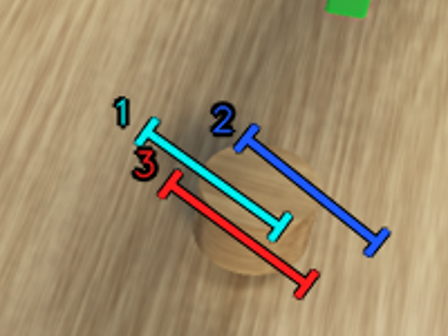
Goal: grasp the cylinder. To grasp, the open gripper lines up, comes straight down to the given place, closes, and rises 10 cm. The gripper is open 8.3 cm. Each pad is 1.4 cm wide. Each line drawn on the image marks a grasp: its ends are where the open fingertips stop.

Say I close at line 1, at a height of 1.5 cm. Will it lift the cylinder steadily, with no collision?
No.
